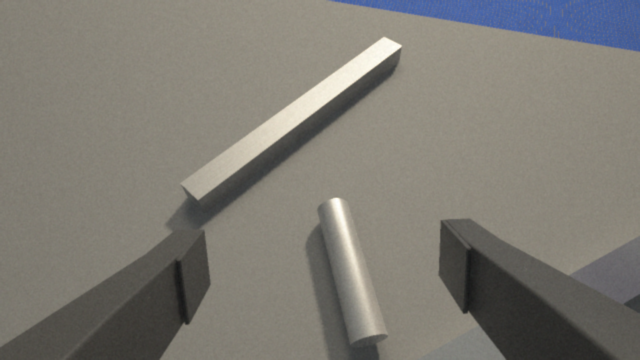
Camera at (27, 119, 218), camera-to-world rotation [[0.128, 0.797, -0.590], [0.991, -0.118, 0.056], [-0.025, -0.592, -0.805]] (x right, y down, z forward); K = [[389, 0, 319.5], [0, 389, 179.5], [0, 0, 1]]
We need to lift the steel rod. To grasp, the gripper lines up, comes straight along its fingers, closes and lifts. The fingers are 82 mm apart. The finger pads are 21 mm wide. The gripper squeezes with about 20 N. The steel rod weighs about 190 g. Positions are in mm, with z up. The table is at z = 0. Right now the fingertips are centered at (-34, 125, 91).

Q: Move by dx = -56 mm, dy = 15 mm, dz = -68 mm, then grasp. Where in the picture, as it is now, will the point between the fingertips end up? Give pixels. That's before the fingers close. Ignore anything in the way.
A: (338, 213)

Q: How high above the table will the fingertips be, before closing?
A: 23 mm

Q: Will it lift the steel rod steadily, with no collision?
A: No
